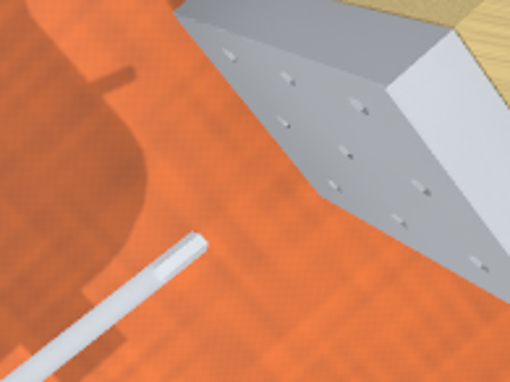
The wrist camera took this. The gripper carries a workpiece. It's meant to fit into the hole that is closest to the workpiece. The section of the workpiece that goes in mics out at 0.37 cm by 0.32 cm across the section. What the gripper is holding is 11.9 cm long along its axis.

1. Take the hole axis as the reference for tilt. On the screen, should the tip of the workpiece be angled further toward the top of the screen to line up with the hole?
Yes
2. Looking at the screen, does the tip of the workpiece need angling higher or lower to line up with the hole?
Higher
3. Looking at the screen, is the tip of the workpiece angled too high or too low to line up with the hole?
Too low
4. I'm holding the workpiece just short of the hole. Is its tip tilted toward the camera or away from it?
Away from the camera.
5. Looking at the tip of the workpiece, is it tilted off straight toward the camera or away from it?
Away
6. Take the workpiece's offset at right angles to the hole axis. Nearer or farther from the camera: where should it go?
nearer
